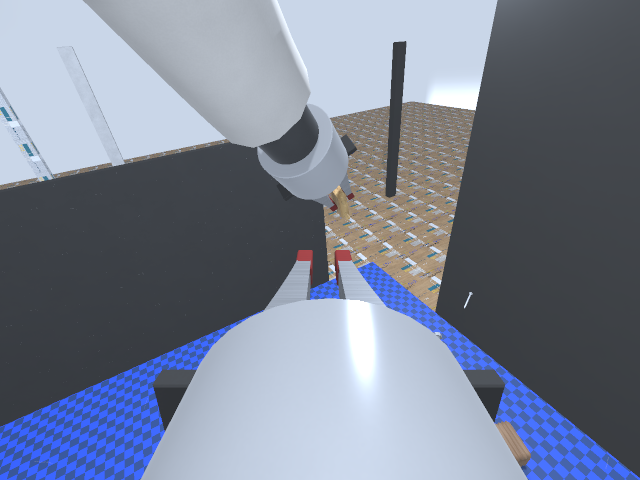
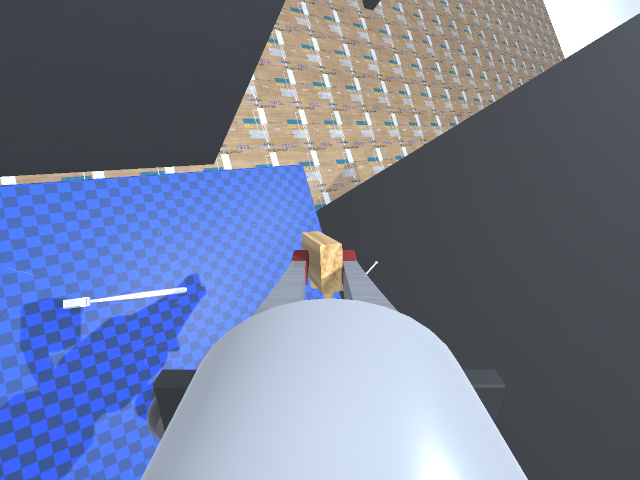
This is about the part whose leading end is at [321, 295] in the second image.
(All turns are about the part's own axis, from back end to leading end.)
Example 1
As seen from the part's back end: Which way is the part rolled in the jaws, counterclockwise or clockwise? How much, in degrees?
Counterclockwise, 15.9 degrees

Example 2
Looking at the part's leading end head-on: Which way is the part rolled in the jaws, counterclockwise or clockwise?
Clockwise

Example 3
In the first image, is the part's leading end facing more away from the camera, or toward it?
Toward

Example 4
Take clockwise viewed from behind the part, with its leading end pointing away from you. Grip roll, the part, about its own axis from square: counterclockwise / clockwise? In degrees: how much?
Counterclockwise, 15.9 degrees
